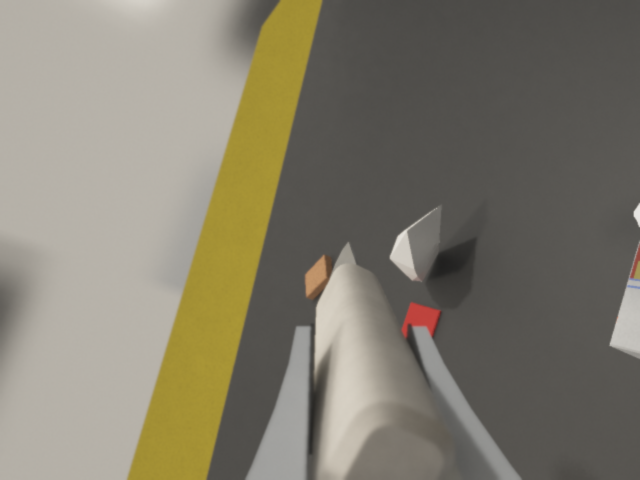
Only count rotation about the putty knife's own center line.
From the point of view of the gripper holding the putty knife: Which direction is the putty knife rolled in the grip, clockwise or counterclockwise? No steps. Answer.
Clockwise
